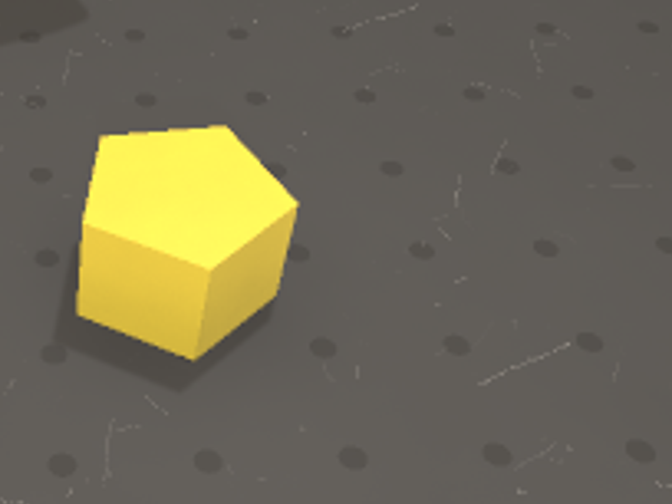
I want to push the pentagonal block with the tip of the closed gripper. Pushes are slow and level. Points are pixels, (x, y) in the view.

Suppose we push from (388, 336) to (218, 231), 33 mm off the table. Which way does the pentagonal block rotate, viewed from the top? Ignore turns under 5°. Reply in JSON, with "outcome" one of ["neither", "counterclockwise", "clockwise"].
{"outcome": "neither"}
